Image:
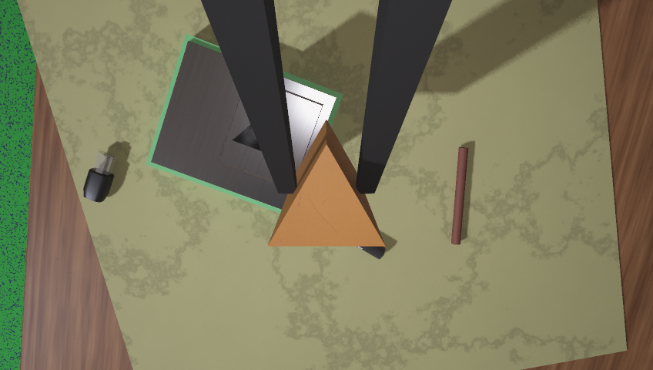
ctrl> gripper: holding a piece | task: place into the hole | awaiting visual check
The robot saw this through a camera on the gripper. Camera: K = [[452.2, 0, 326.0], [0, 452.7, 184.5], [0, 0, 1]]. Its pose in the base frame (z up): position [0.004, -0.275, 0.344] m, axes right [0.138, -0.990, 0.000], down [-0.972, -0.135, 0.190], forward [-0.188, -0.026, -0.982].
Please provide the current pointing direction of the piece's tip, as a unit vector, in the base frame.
[0.01, 0.00, -1.00]
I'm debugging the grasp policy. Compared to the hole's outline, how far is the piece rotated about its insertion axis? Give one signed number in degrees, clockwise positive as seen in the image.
-20.6°
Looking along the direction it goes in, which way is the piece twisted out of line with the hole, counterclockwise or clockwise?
It's twisted 20.6° counterclockwise out of line.
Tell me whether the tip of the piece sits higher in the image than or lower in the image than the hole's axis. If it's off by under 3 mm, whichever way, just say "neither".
lower
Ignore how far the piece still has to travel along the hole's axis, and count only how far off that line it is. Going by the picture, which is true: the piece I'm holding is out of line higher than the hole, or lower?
lower
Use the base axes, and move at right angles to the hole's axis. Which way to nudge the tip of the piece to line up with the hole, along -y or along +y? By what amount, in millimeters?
+y, 36 mm
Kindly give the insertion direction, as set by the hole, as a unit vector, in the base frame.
[0.00, 0.00, -1.00]
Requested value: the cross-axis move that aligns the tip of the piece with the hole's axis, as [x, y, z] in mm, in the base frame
[7.4, 36.1, 0.0]
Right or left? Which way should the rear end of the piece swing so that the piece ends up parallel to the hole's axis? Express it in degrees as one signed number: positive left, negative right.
0.0
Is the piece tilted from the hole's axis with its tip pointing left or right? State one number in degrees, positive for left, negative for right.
0.0
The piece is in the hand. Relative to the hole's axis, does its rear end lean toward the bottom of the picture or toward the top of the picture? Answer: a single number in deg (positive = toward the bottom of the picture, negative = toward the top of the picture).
+0.5
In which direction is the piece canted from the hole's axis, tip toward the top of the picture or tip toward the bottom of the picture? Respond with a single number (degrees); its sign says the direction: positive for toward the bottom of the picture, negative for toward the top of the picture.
-0.5
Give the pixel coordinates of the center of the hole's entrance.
x=270, y=133
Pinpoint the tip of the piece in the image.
x=326, y=154
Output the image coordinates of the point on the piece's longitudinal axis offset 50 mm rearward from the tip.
x=326, y=167
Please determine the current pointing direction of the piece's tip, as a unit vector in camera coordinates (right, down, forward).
[0.00, -0.20, 0.98]
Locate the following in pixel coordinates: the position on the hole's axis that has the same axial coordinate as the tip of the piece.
x=269, y=134
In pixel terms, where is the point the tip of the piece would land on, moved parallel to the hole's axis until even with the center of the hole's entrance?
x=326, y=153
